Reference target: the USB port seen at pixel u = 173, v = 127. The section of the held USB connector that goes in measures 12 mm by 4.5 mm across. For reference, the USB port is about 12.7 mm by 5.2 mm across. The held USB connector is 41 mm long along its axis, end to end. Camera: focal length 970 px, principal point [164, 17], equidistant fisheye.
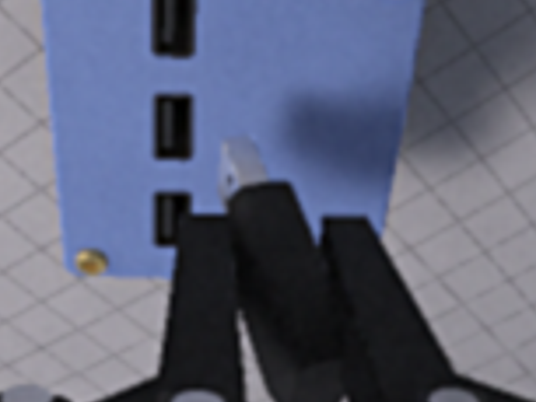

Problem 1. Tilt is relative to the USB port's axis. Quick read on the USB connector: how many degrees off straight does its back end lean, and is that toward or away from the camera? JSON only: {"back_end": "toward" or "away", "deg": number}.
{"back_end": "away", "deg": 6}
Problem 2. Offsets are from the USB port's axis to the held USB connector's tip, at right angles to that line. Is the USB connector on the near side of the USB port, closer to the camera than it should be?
Yes
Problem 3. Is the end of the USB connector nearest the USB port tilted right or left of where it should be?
left
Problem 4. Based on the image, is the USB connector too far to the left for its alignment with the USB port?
No
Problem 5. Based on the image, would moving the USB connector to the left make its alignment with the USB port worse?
No
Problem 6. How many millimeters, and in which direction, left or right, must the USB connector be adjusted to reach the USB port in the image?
9.6 mm, left
